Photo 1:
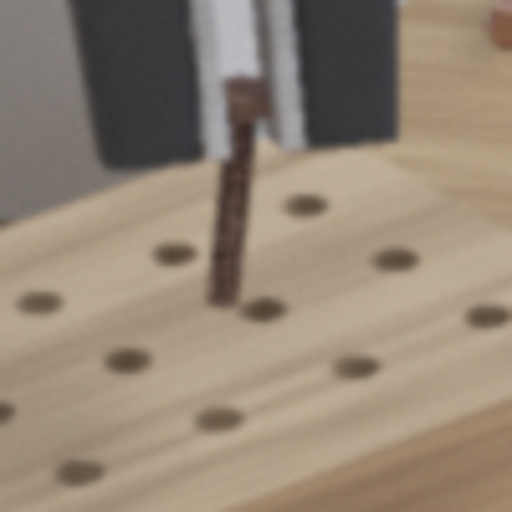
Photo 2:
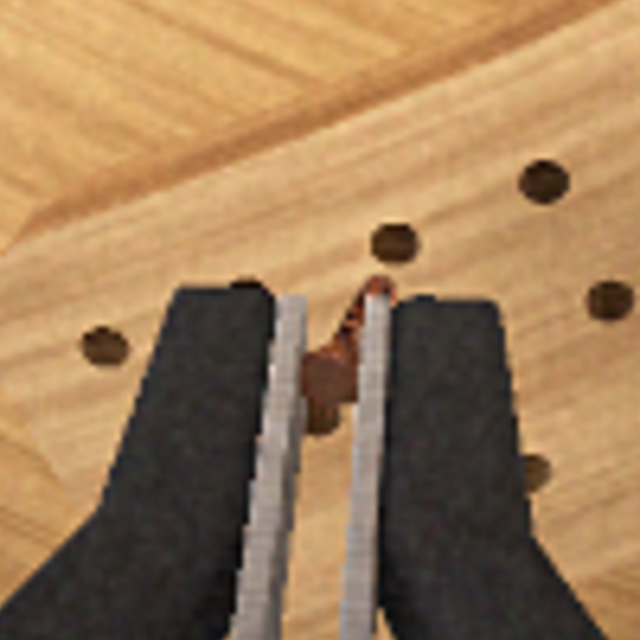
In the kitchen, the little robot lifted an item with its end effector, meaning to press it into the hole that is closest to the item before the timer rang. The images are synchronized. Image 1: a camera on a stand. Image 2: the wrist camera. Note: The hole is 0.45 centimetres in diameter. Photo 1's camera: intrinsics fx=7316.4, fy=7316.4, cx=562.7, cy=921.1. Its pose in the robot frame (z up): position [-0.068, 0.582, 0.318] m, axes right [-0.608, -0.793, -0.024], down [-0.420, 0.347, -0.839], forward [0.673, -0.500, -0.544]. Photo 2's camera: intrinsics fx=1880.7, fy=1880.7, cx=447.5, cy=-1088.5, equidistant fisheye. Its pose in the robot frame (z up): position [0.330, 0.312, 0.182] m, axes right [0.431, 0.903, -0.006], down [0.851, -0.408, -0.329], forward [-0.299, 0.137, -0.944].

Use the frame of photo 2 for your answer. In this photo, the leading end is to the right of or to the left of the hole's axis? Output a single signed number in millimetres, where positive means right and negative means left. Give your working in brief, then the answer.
Leading end at (380, 289), hole at (395, 244)
Gap along the axis ≈ 11.2 mm
Pushed straight in, it lands at (385, 243)
Its miss has a component of 10.1 px left
Scale that way ≈ 11.49 px/mm
Offset = 10.1 / 11.49 = 0.9 mm
=> -0.9
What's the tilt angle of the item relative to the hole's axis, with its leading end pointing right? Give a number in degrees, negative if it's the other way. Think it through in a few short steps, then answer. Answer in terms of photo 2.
Leading end at (380, 289)
20 mm back along its center line: (328, 382)
If it were straight, that would be at (369, 386)
The difference has a component of 40.6 px left
At about 13.96 px/mm, that's 40.6 / 13.96 = 2.9 mm
Its back end leans asin(2.9 / 20) = 8° that way, so its leading end points right
=> 8
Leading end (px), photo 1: (222, 301)
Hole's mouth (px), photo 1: (218, 419)
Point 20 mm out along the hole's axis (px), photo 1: (206, 209)
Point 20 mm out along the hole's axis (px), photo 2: (387, 330)
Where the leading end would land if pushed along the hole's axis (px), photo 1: (228, 418)
